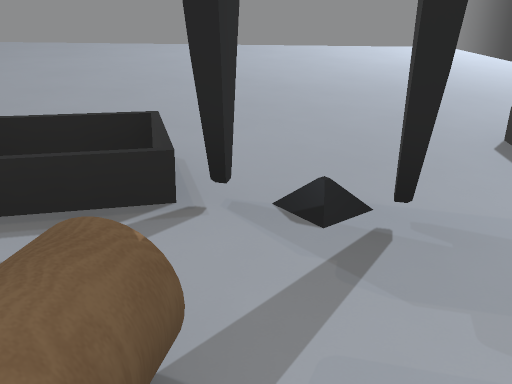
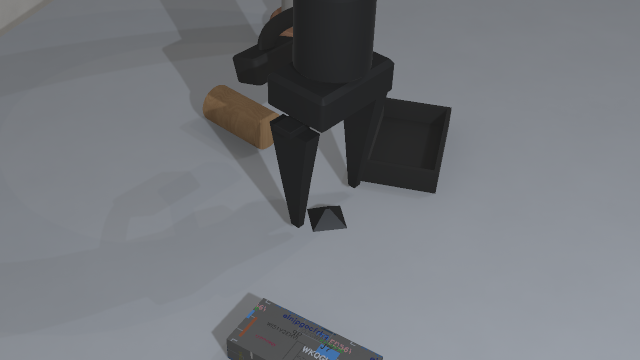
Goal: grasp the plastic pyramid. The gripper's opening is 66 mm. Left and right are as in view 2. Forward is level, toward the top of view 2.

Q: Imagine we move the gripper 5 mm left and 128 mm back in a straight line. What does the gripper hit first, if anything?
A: The box
